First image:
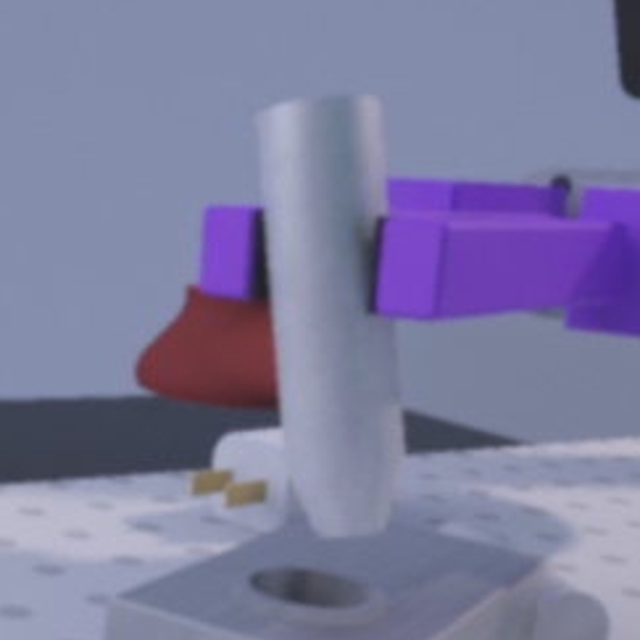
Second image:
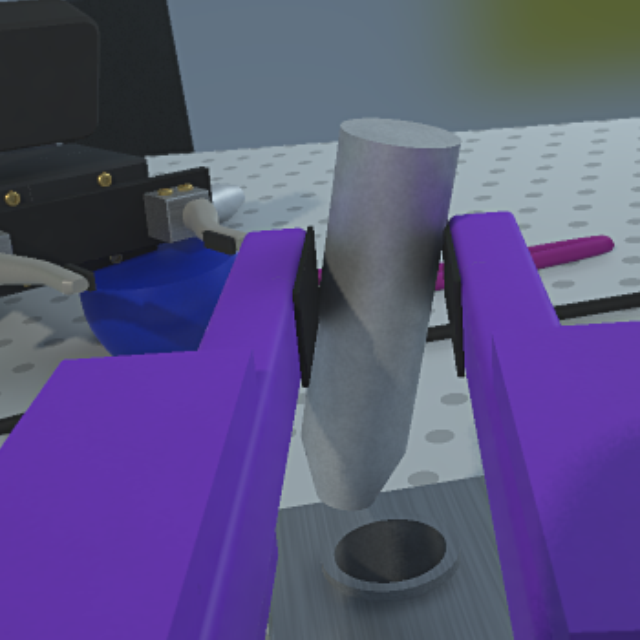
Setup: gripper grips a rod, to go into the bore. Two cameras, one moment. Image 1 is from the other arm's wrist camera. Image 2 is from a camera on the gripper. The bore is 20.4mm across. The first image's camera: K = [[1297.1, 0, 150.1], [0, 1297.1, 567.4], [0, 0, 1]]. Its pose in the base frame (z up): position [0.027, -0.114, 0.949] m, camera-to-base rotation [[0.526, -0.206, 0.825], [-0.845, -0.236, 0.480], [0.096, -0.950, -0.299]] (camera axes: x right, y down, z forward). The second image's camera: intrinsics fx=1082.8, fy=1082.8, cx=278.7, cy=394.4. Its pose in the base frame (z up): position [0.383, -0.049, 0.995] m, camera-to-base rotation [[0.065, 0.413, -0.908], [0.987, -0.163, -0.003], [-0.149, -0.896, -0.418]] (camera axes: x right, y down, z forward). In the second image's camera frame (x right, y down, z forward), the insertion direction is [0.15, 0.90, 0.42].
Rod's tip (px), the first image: (349, 532)
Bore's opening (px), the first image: (310, 587)
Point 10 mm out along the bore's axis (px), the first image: (318, 529)
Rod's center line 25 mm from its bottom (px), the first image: (337, 374)
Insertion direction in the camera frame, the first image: [-0.10, 0.95, 0.30]
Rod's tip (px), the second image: (345, 494)
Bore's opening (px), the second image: (389, 549)
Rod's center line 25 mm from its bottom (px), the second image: (364, 368)
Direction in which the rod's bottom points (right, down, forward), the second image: [-0.10, 0.89, 0.44]
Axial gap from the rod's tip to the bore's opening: 11 mm
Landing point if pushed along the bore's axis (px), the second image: (353, 548)
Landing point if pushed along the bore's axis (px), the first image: (339, 600)

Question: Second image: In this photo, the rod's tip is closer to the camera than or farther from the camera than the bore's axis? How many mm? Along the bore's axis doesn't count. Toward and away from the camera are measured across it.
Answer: 2 mm farther

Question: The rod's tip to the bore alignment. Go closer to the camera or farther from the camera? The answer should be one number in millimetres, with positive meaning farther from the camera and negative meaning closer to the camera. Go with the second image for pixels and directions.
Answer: -2

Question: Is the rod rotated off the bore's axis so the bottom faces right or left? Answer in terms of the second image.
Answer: Left

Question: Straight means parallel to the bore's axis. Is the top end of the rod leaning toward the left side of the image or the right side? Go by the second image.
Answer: Right side

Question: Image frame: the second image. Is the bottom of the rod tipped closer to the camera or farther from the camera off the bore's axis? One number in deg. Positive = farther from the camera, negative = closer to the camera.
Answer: 1

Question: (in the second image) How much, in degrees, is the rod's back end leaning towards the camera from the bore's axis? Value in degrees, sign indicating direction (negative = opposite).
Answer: 1
